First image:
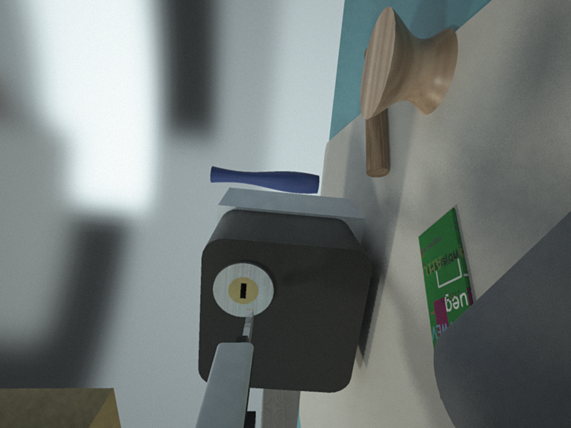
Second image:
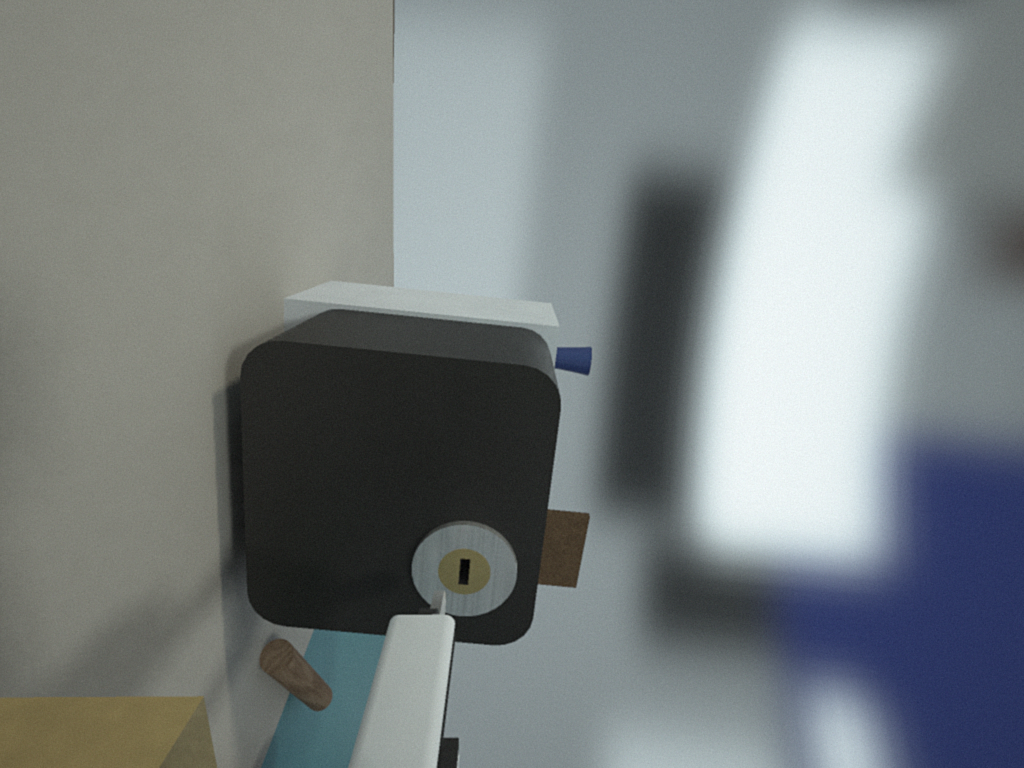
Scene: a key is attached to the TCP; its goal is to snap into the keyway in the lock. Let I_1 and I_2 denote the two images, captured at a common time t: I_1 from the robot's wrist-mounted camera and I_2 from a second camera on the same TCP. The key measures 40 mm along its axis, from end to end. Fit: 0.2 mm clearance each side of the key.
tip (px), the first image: (250, 310)
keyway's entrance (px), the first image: (243, 290)
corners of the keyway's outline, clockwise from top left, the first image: (240, 282), (246, 283), (245, 298), (239, 298)
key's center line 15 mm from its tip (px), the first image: (246, 340)
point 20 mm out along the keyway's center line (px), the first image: (238, 318)
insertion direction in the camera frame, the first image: [-0.02, -0.29, 0.96]
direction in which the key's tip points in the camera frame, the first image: [0.01, -0.44, 0.90]
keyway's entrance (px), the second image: (464, 571)
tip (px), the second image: (440, 599)
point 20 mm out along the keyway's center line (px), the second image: (456, 626)
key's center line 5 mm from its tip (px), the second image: (438, 610)
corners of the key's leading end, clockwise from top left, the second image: (435, 594), (445, 594), (445, 603), (435, 603)
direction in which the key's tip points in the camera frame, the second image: [-0.03, -0.12, 0.99]
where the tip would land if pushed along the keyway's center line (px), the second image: (447, 566)
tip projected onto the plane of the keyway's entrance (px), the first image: (253, 293)
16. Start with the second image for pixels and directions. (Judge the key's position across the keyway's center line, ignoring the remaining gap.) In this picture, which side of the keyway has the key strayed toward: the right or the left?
It has strayed toward the left.
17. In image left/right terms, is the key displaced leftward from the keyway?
Yes
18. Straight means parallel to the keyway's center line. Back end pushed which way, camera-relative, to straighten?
Away from the camera.
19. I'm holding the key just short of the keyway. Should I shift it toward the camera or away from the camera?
I should shift it away from the camera.
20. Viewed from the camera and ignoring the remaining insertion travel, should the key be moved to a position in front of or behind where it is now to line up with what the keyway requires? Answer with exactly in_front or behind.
behind
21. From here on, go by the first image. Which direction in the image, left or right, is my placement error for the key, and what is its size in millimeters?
Right, 4.4 mm
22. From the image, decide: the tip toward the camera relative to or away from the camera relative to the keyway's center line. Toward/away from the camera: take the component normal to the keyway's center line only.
away
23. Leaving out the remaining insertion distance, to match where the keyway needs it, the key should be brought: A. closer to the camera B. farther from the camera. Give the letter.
A
